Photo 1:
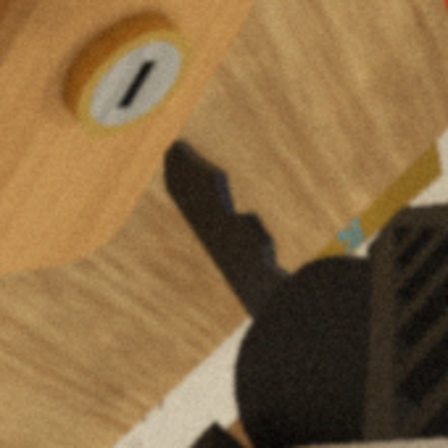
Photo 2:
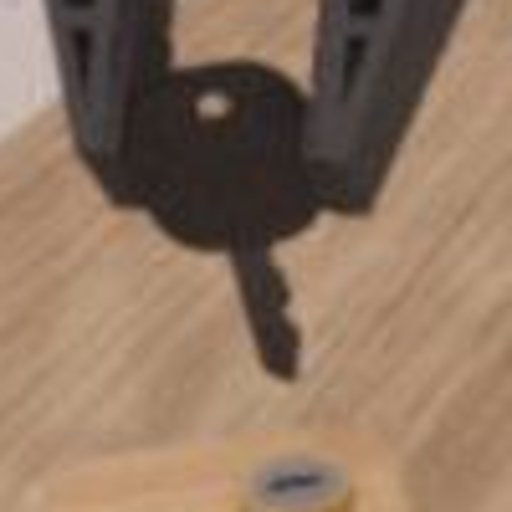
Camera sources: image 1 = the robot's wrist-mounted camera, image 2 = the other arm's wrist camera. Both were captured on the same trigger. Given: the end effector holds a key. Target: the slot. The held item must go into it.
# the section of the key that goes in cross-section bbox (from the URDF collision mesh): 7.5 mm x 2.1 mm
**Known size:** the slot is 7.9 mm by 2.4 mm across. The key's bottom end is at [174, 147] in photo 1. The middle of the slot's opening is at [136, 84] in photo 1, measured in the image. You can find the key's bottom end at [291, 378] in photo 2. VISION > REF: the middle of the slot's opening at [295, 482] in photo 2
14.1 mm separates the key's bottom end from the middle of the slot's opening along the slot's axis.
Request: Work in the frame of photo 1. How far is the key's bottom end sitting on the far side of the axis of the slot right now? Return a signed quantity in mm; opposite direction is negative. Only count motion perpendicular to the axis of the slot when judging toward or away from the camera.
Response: -6.4
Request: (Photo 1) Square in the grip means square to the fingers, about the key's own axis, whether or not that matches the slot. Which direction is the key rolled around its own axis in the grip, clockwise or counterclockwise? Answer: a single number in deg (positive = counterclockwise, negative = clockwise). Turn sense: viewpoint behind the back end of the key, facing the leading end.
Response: 17
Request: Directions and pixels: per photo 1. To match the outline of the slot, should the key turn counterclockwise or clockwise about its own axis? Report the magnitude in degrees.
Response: 1° counterclockwise
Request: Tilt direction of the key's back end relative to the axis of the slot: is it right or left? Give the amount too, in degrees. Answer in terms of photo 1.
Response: 5° left
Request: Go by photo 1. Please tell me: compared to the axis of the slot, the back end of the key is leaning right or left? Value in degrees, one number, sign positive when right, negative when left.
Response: -5
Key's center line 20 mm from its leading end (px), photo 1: [268, 282]
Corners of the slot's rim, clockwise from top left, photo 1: [143, 59], [157, 59], [128, 108], [115, 108]
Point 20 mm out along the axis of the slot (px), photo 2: [274, 368]
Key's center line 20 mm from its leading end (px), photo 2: [256, 256]
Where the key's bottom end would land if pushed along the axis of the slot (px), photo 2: [305, 456]
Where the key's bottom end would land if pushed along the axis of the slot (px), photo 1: [109, 70]
